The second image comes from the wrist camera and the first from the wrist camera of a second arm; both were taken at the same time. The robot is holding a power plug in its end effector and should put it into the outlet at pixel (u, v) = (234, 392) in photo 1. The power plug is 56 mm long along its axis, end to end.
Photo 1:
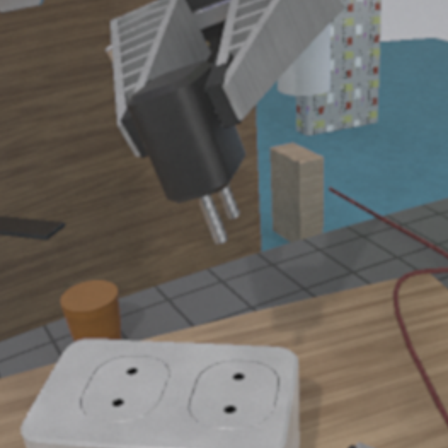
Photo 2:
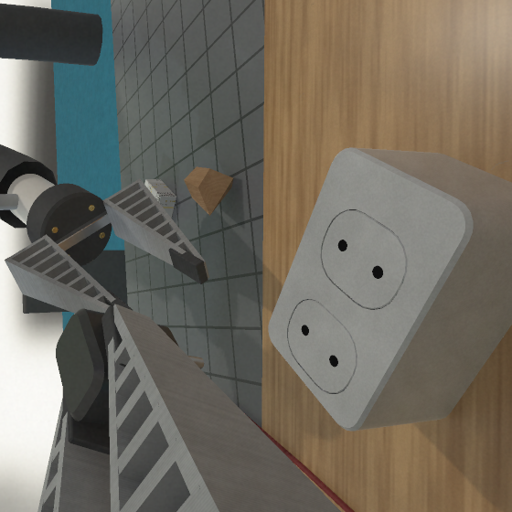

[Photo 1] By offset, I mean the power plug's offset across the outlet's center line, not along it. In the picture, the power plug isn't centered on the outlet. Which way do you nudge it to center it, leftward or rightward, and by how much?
Leftward, 2.4 mm
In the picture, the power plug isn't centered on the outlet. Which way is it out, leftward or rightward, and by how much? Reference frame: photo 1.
Rightward, 2.4 mm
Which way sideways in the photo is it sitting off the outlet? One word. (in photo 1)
right
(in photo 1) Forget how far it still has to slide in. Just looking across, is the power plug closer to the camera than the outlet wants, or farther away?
farther away
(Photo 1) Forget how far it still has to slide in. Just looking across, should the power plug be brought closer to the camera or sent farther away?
closer
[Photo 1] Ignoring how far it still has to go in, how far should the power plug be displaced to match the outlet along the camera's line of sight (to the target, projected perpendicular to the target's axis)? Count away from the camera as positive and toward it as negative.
-16.1 mm
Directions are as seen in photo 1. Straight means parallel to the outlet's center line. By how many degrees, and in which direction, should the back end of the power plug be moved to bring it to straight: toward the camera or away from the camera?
4°, toward the camera
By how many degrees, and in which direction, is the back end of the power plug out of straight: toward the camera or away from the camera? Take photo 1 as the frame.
4°, away from the camera
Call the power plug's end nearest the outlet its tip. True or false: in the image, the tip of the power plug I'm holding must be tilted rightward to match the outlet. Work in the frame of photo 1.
False
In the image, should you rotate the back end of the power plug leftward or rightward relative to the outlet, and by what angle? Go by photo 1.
Rightward, 16°
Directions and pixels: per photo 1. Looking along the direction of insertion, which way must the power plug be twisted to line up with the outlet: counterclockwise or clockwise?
counterclockwise
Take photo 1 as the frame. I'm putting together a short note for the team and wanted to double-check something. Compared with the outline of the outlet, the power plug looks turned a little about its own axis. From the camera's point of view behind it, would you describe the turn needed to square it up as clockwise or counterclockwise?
Counterclockwise
